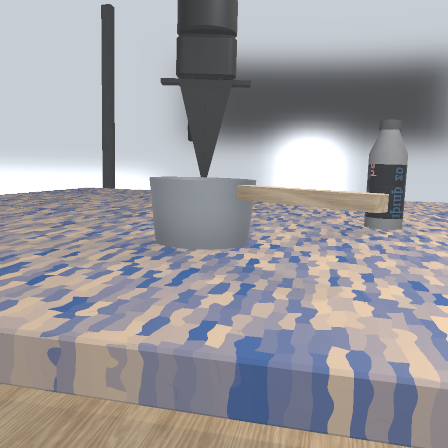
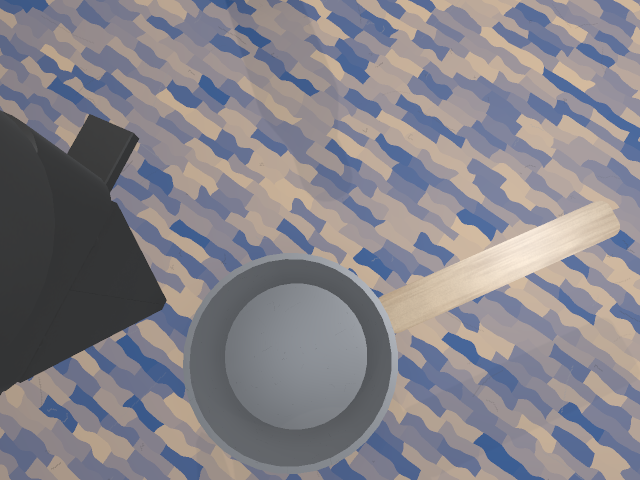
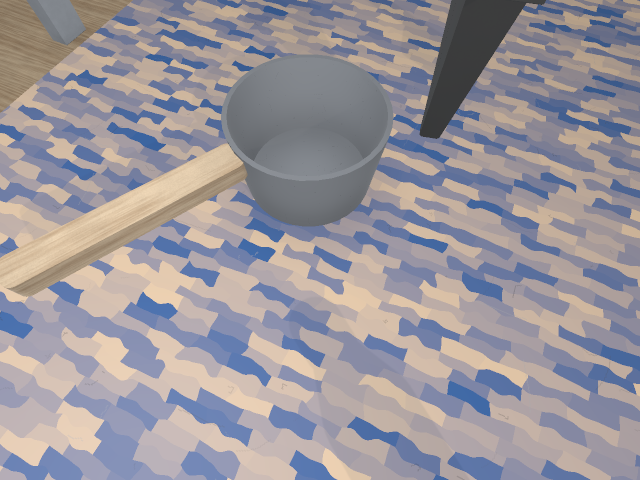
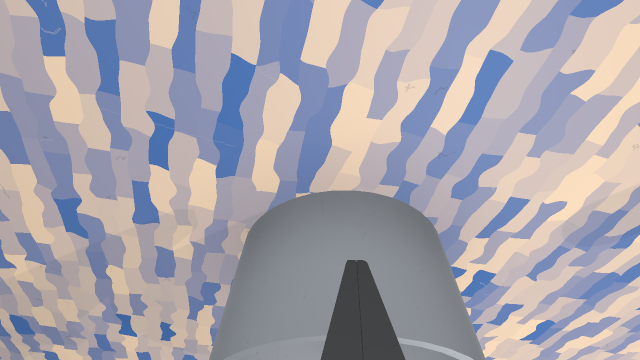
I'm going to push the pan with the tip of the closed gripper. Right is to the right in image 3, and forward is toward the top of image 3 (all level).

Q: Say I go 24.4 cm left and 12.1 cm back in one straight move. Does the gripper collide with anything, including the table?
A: Yes
